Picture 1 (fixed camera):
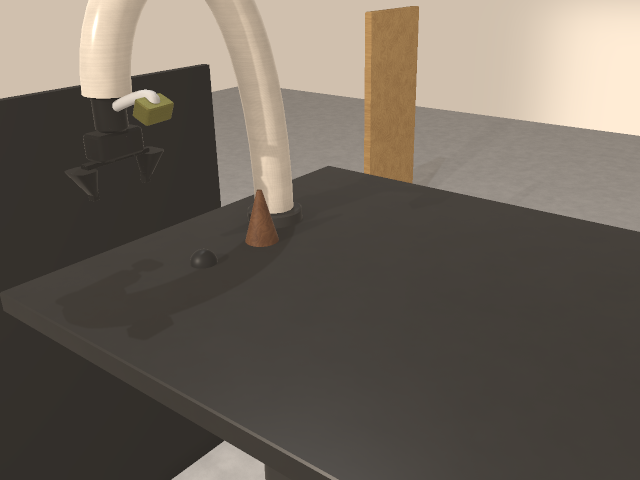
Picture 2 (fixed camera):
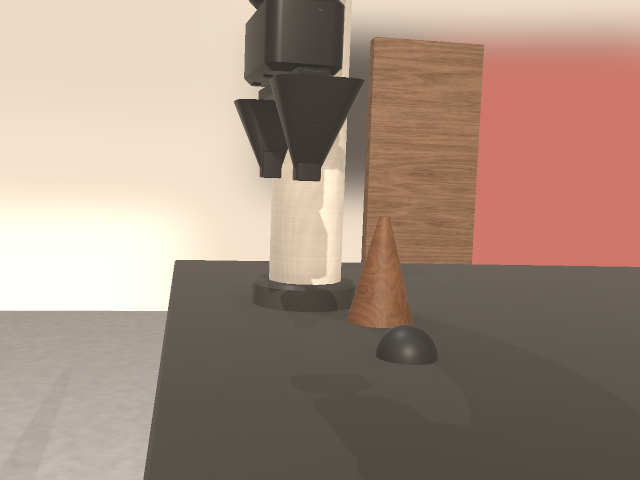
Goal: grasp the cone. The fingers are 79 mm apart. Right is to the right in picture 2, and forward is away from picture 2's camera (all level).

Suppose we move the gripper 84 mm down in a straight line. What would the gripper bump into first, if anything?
Nothing
